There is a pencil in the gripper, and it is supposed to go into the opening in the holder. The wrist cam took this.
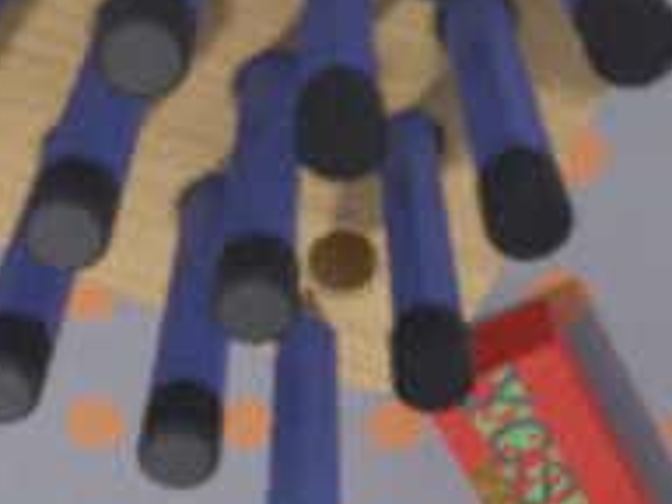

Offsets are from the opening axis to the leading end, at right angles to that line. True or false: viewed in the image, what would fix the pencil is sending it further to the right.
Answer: True

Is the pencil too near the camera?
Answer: Yes

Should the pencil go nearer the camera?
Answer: No

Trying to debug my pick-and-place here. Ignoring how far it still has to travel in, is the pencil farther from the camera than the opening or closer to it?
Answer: Closer
